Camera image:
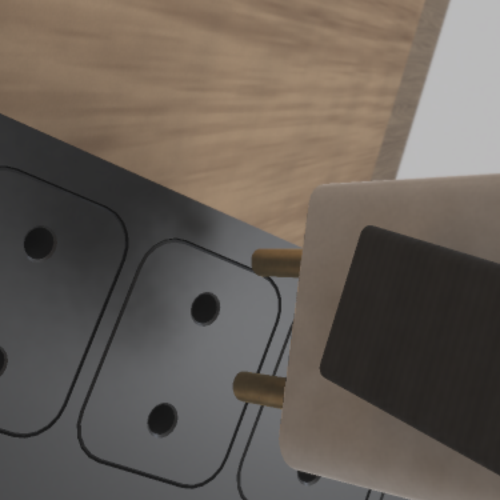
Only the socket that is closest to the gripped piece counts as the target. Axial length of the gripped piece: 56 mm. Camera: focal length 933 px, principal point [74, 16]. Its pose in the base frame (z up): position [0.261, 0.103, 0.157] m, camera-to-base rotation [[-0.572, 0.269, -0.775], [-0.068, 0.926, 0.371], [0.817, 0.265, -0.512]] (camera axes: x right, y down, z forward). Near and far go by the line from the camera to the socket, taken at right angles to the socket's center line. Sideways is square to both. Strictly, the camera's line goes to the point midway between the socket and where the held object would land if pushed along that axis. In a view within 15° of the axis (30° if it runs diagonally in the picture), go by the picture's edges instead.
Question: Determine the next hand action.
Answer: Swing the gripped piece's rear end 16° toward the bottom of the picture and 3° nearer to the camera, pivoting on its tip. Turn it 3° clockwise, as seen from its rear end. Shift the gripped piece 11.1 mm toward the bottom of the picture. Then slide it straight in.
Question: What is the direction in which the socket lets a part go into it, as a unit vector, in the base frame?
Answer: [-0.49, 0.36, -0.80]
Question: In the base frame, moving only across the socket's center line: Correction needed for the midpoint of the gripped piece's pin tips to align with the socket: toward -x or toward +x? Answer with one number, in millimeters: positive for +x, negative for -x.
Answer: 7.5
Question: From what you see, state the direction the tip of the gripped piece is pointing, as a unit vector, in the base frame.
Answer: [-0.25, 0.51, -0.82]
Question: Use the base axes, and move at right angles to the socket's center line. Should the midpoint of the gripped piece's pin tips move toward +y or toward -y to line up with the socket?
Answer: +y
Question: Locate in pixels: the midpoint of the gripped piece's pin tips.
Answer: [249, 322]
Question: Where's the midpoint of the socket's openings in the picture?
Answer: [184, 364]
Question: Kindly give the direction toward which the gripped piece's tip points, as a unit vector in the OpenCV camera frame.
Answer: [-0.56, 0.19, 0.80]
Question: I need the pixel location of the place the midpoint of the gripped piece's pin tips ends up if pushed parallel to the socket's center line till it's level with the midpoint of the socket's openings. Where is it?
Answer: [216, 304]
